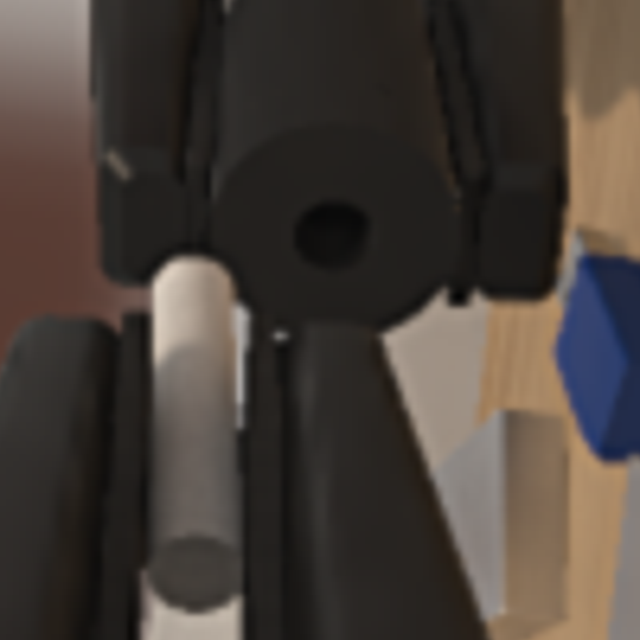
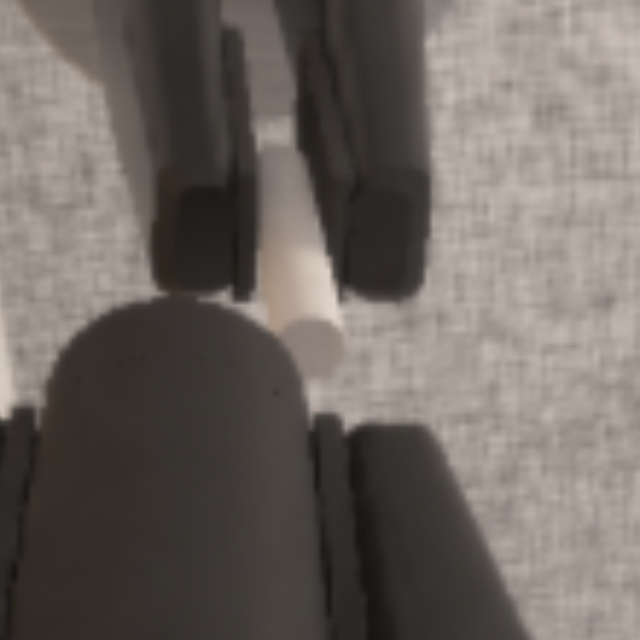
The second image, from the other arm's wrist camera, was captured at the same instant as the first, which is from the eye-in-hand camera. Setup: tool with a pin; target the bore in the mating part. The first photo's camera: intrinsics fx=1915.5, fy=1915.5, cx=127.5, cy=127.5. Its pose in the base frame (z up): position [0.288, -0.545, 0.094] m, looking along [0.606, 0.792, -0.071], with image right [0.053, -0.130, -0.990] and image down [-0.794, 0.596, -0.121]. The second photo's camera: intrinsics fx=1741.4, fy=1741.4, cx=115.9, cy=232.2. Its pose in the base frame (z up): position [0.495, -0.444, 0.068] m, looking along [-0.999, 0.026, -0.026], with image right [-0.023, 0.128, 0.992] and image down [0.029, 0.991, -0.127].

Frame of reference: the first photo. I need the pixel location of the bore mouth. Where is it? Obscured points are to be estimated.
[333, 236]
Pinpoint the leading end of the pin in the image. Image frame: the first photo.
[193, 292]
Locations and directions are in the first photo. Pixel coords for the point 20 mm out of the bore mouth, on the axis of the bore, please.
[341, 386]
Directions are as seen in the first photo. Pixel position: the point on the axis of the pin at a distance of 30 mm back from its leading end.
[196, 564]
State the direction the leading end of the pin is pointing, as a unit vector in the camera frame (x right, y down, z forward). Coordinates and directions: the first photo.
[0.02, -0.44, 0.90]
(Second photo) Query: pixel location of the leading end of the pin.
[310, 348]
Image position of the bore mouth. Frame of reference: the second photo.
[175, 410]
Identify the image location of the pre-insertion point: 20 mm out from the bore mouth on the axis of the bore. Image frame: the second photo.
[178, 275]
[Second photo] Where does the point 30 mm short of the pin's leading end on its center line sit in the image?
[277, 176]
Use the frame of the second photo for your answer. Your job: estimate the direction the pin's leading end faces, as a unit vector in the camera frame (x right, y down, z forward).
[0.00, 0.47, -0.88]
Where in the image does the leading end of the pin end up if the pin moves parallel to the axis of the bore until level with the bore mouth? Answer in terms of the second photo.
[316, 414]
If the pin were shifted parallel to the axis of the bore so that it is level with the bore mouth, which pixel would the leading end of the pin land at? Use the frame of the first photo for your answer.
[198, 230]
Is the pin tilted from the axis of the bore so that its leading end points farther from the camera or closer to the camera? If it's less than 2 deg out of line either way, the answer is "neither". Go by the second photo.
neither
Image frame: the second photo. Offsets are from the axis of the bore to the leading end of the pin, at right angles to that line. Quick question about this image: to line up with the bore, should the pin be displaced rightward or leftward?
It should be displaced leftward.
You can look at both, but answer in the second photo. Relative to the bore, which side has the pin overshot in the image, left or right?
Right
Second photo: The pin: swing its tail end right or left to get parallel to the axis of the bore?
right
